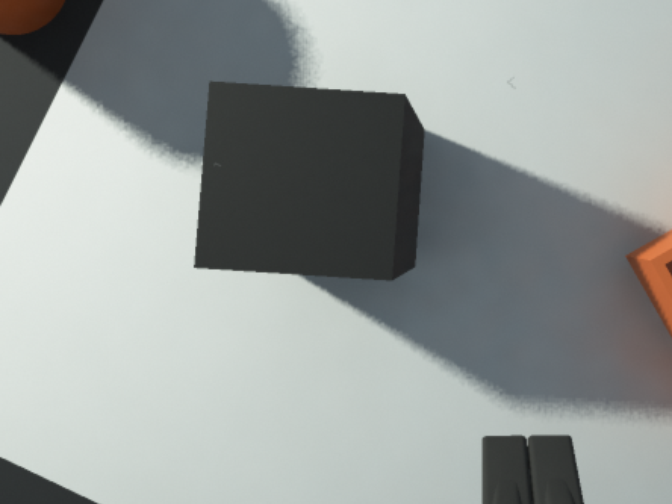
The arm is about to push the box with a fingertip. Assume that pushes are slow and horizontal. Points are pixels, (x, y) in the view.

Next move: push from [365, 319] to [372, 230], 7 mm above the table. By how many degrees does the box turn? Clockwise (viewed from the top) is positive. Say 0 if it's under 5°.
-9
